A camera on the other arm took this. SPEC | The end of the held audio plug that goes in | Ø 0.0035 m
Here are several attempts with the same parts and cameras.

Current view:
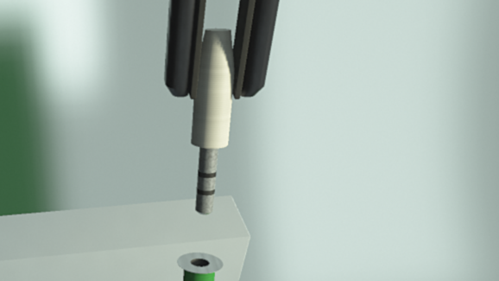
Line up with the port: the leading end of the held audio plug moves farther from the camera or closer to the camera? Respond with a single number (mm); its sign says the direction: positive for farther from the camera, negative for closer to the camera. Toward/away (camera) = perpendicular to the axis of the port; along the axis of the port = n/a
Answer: 0.0
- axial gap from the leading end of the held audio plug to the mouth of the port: 11.1 mm

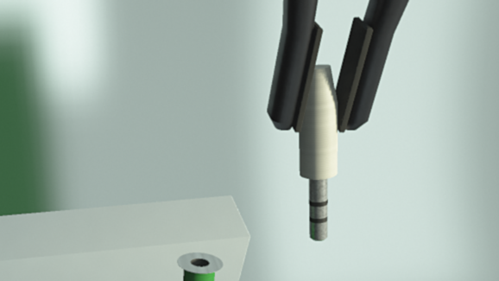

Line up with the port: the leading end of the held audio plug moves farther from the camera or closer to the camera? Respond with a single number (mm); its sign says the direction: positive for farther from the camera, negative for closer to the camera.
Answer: -7.6
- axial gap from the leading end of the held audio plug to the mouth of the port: 5.1 mm

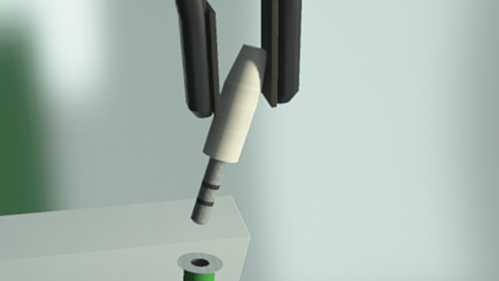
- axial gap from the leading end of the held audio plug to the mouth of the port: 9.1 mm

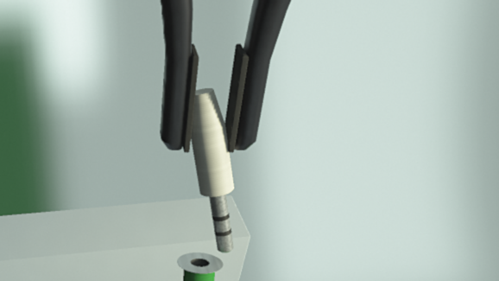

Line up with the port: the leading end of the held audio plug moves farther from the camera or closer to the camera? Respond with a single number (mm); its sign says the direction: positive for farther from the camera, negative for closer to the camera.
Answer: -6.2
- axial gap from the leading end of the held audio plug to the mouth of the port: 0.4 mm

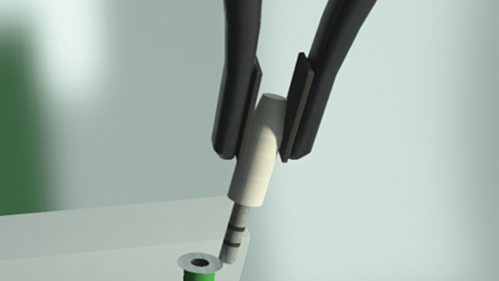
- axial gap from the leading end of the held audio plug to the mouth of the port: 0.4 mm

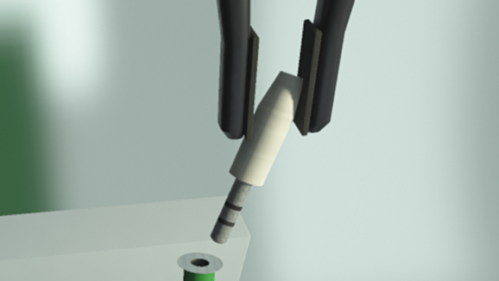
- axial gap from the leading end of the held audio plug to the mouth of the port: 5.2 mm

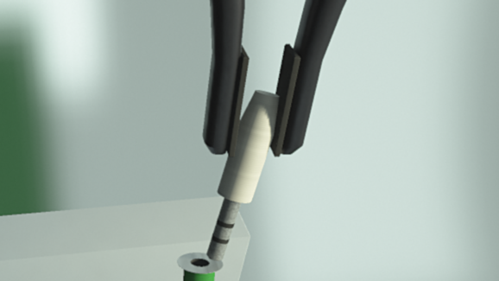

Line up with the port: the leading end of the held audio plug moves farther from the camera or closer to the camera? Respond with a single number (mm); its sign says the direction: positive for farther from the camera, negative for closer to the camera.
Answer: -0.9
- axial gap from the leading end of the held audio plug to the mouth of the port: 0.9 mm

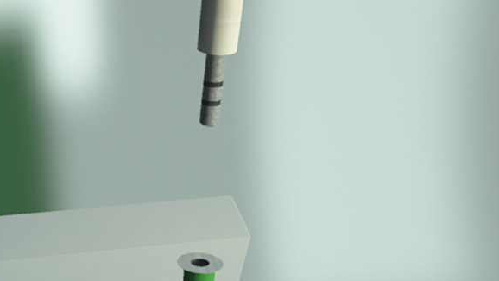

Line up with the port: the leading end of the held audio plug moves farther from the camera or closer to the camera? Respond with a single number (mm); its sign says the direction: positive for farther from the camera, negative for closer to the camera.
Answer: -1.6
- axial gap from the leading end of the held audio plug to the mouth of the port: 28.3 mm
